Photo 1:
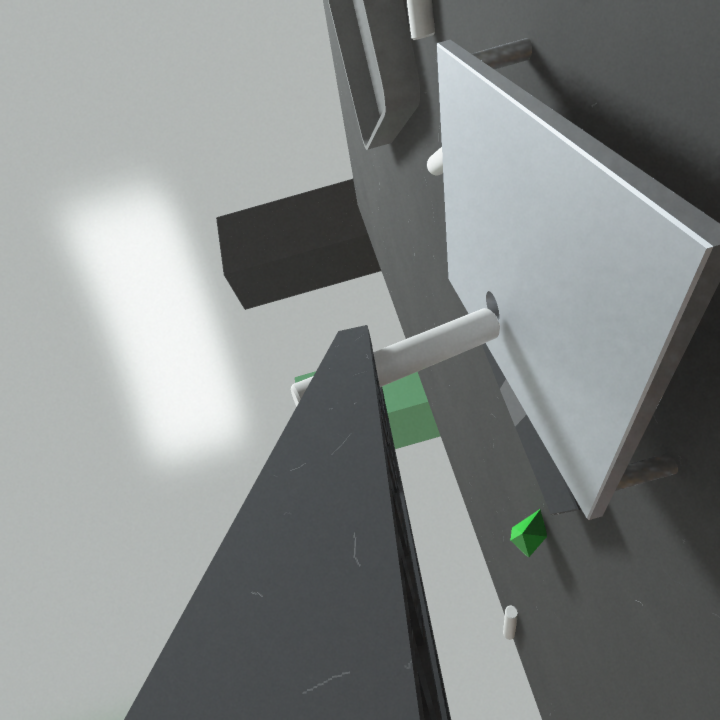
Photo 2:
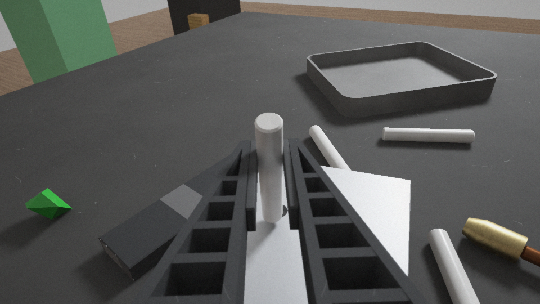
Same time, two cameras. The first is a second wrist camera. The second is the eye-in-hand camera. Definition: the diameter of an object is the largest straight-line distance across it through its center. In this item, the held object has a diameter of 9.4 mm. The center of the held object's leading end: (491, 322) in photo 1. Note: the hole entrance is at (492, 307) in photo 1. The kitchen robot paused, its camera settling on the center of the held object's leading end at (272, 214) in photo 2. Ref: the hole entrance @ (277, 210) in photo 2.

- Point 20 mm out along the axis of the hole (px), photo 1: (427, 325)
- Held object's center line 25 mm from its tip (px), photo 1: (415, 353)
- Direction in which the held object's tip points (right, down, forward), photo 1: [0.90, -0.36, 0.26]
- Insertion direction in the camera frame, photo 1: [0.96, -0.27, 0.00]
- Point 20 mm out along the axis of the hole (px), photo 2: (275, 177)
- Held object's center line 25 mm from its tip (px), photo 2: (271, 183)
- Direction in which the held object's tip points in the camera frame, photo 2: [0.03, 0.65, 0.76]
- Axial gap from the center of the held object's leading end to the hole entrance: 2.7 mm
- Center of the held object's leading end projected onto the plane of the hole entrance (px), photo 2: (272, 218)
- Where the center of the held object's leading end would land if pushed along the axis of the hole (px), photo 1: (500, 320)

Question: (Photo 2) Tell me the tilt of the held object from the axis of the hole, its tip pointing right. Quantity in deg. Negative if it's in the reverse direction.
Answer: -1

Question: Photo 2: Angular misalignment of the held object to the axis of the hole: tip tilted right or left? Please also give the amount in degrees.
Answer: 1 degree left

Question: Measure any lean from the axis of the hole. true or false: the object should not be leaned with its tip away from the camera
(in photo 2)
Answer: true

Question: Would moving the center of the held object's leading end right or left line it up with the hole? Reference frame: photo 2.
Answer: Right

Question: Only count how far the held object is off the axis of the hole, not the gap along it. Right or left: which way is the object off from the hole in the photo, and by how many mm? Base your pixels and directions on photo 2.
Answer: Left, 2.4 mm

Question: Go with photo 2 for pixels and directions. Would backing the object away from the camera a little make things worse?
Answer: No

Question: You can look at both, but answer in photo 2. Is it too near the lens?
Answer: Yes
